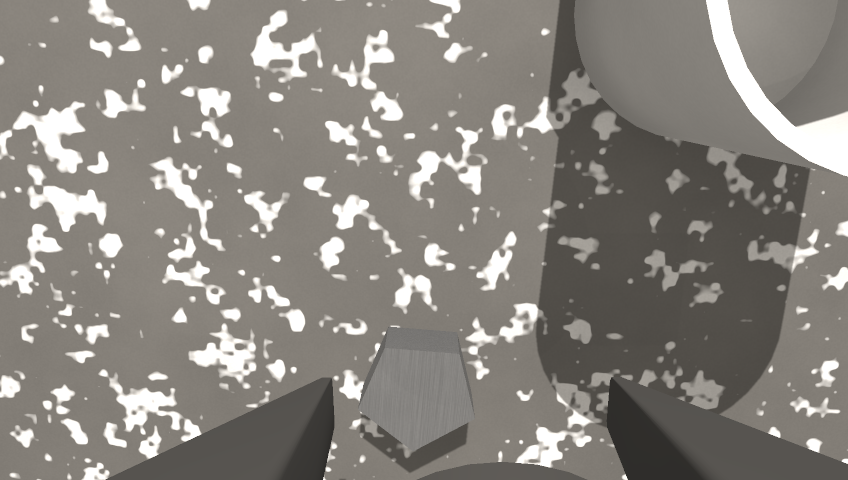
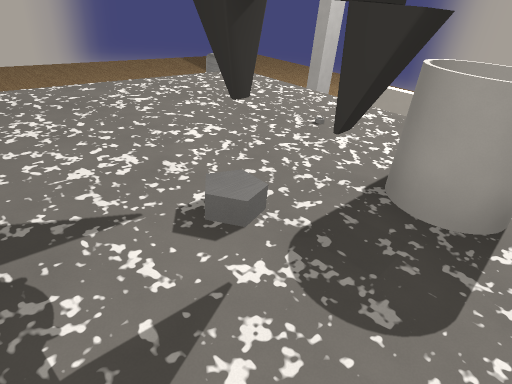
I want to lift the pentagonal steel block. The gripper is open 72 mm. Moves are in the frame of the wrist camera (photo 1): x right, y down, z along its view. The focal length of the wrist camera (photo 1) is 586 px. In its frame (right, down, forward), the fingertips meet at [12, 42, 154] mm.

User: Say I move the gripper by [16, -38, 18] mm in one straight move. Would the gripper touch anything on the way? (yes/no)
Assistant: no

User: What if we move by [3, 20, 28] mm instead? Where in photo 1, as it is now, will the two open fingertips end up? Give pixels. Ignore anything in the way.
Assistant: [356, 439] and [589, 439]

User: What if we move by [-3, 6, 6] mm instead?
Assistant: [326, 418] and [590, 417]

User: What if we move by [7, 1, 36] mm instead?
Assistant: [372, 372] and [595, 372]

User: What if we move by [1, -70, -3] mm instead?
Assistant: [336, 132] and [617, 130]

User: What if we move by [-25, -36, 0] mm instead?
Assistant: [236, 264] and [511, 263]

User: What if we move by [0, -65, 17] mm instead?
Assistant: [342, 162] and [590, 160]
